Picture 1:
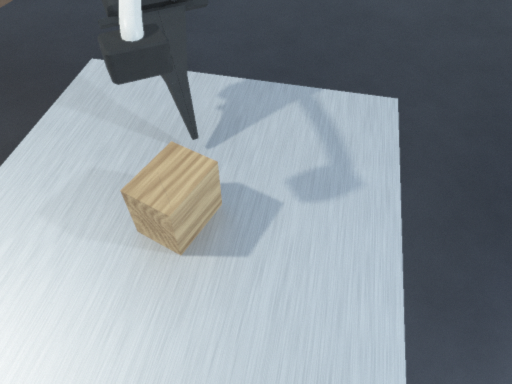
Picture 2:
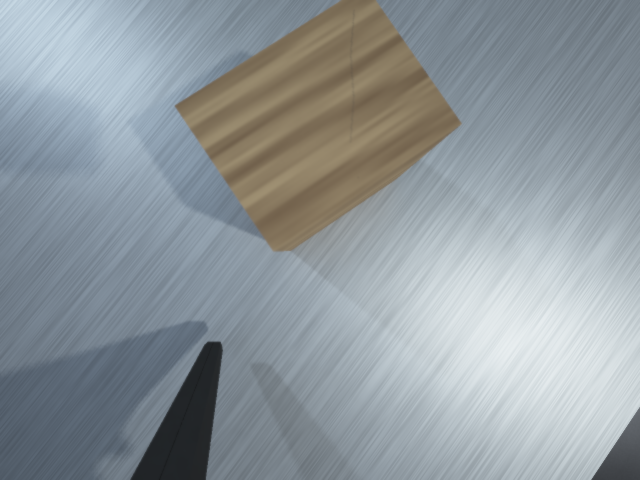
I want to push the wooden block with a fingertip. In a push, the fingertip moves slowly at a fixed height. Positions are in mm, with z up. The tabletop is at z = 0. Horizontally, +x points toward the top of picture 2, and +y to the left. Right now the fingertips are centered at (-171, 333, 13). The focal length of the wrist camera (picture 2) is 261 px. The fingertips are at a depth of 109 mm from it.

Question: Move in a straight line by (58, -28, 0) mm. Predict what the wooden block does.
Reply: It slides along with almost no turn.

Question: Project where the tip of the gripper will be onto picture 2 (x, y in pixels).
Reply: (283, 204)

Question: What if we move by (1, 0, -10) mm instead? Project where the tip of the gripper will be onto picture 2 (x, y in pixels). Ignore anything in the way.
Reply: (223, 333)

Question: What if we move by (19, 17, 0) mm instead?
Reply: (175, 297)
